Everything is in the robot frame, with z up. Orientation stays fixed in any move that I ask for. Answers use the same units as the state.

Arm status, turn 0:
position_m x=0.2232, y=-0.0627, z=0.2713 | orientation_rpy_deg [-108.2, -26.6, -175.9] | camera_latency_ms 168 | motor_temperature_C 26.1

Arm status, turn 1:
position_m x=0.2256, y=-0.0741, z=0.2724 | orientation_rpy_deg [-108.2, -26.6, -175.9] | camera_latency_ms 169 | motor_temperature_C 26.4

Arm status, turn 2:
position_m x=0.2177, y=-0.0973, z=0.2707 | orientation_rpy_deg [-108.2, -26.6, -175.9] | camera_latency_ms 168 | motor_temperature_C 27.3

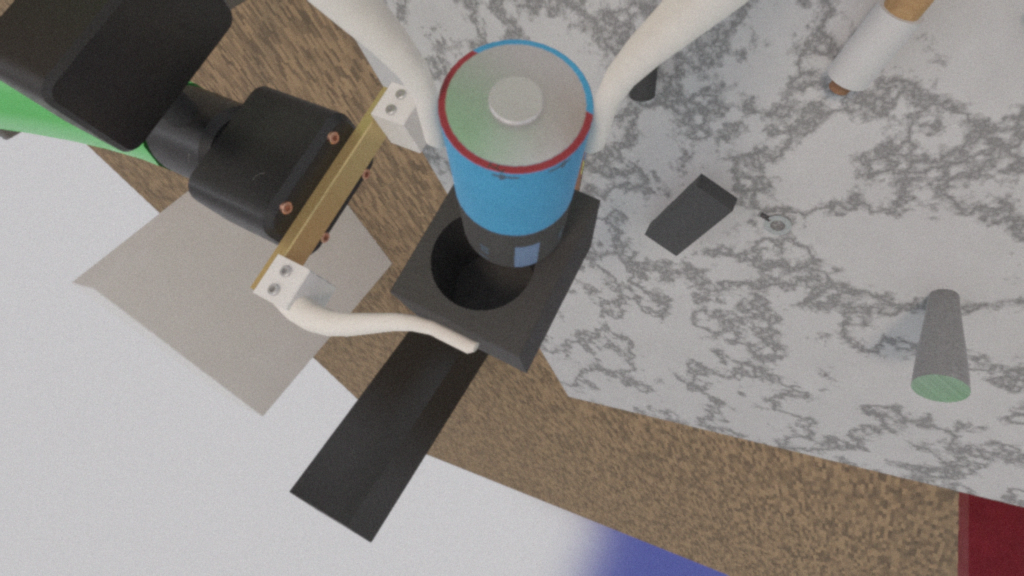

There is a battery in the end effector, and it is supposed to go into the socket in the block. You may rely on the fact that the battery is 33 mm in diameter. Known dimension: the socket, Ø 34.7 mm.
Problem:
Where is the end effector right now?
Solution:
x=0.2177, y=-0.0973, z=0.2707
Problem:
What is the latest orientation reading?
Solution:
[-108.2, -26.6, -175.9]
